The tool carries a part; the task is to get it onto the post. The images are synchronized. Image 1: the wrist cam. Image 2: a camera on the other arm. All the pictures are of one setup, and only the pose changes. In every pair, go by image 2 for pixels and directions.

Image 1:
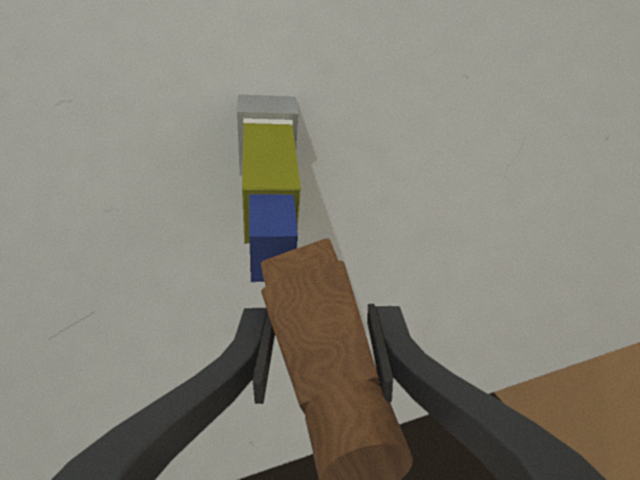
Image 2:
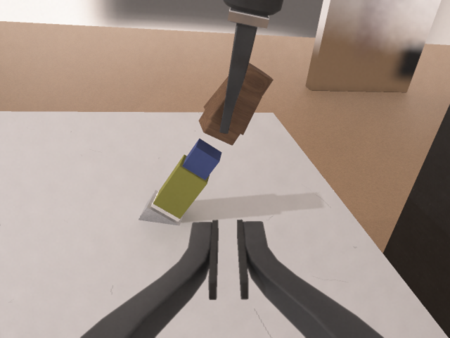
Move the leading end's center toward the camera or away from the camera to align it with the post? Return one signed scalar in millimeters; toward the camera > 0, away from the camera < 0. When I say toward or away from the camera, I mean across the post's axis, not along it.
10.1
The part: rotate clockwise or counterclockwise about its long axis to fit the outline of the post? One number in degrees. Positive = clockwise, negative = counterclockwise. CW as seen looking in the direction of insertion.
19
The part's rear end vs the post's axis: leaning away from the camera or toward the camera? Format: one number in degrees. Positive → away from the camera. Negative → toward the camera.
7
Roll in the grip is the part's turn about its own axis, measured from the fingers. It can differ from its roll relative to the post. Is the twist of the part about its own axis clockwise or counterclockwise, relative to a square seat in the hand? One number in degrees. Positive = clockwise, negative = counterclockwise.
-13

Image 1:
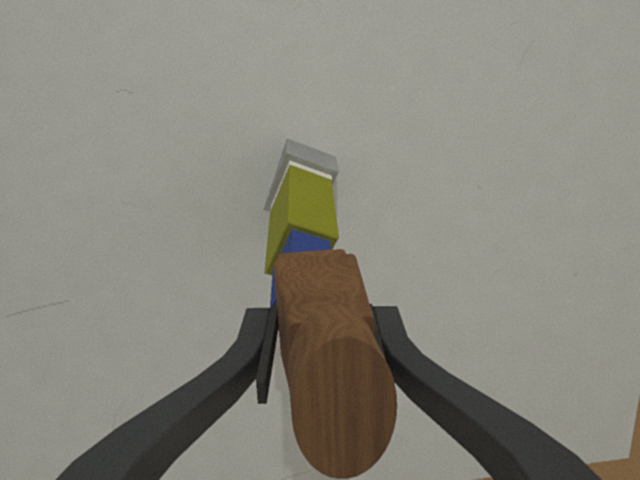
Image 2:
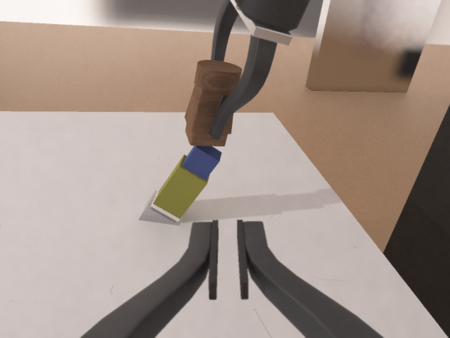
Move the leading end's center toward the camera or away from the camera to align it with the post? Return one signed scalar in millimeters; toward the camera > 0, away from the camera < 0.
0.2
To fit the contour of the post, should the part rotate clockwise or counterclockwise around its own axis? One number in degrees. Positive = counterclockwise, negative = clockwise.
-24
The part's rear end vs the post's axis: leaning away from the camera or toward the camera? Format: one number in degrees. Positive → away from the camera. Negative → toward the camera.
-7
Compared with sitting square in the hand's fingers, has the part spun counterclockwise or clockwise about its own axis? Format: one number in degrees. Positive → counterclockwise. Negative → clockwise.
2

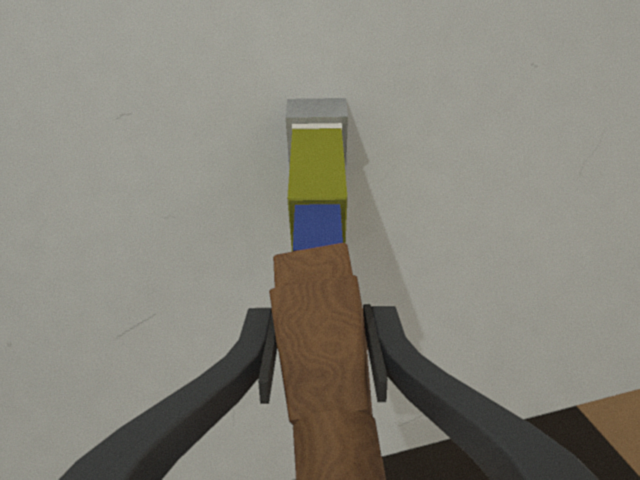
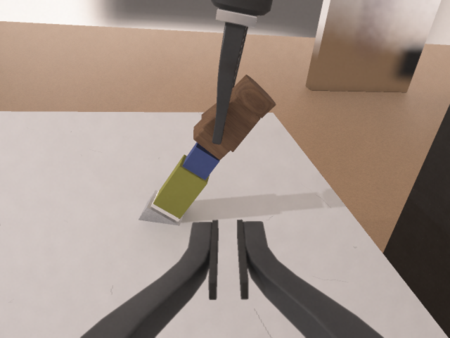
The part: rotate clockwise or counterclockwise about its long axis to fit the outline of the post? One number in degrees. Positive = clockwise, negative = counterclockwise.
9
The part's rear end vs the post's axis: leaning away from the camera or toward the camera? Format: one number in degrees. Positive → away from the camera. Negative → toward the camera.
7
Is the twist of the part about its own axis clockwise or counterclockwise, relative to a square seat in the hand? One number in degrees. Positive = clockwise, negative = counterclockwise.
-8
